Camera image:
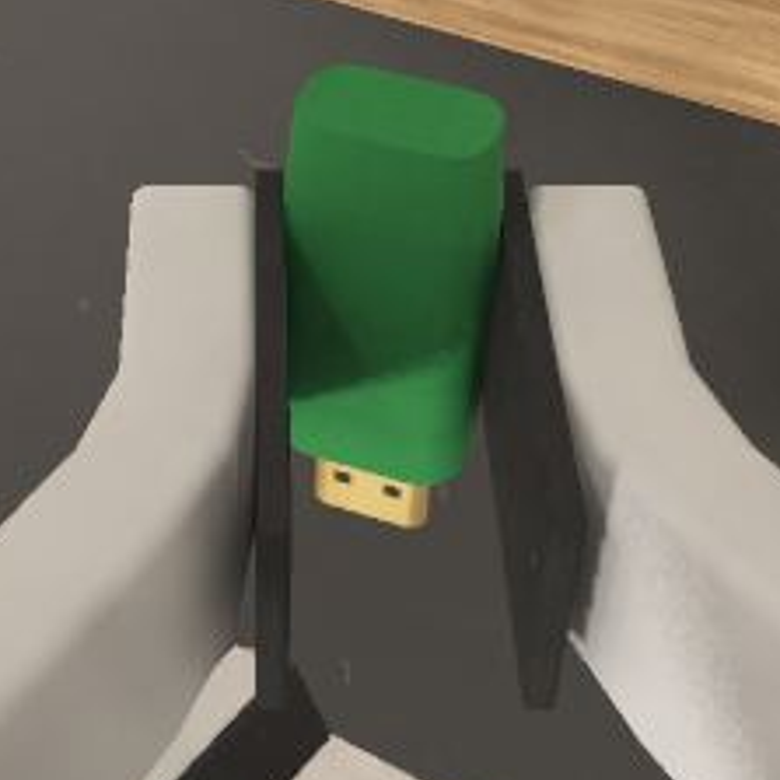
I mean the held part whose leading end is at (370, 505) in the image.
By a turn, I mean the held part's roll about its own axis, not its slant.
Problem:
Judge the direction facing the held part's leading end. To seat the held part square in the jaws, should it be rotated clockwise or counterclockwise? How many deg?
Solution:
22° clockwise
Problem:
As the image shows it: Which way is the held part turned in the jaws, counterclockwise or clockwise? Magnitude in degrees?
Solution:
22° clockwise
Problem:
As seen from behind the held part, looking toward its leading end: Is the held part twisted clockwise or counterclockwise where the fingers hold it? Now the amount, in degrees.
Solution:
22° clockwise
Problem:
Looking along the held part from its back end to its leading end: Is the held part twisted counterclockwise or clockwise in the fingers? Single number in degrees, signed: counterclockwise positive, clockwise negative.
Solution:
-22
